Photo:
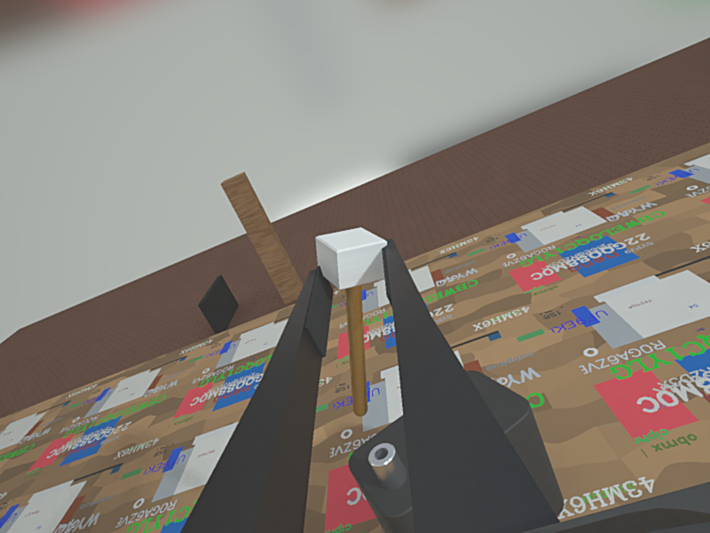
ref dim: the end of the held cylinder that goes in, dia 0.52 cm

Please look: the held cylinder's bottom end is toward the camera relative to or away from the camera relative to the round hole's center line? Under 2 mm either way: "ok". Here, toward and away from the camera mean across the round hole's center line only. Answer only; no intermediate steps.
ok
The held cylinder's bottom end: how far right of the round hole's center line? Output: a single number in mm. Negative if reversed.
-0.1
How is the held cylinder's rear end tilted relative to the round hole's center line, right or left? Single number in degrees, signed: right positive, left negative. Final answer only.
19
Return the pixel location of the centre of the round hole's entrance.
(381, 453)
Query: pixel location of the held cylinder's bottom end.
(360, 414)
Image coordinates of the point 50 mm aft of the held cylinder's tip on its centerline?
(352, 283)
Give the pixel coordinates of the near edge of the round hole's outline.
(383, 458)
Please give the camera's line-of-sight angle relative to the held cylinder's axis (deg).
51°
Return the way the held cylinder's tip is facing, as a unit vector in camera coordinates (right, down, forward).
[0.05, 0.93, 0.37]
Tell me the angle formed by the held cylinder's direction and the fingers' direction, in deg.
92°
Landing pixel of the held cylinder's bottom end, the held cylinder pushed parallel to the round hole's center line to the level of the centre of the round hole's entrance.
(381, 453)
